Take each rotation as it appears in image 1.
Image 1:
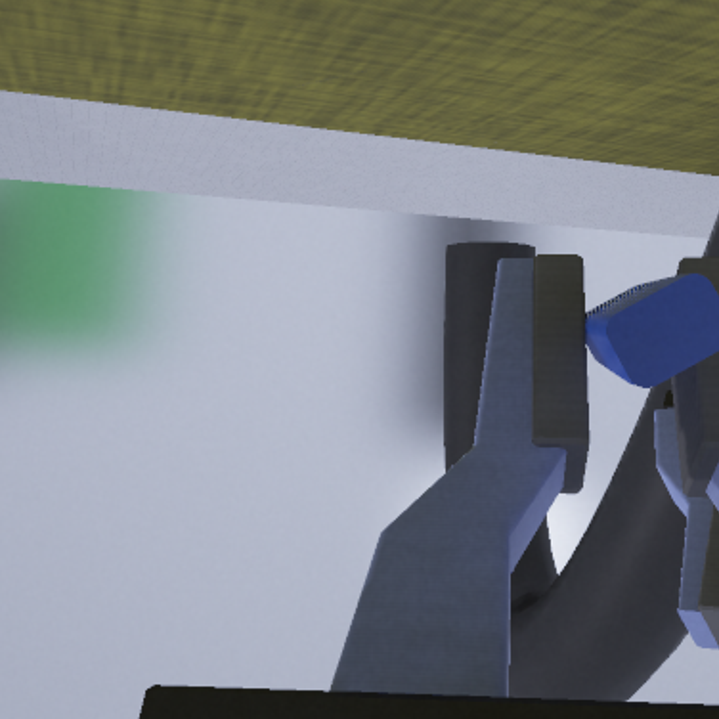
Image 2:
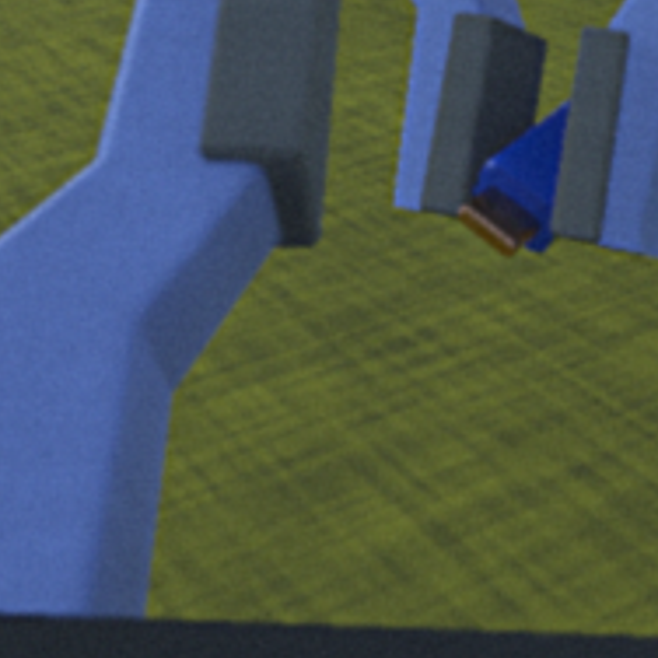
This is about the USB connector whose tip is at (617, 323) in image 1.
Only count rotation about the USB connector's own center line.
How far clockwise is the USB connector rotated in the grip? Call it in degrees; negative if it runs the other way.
-29
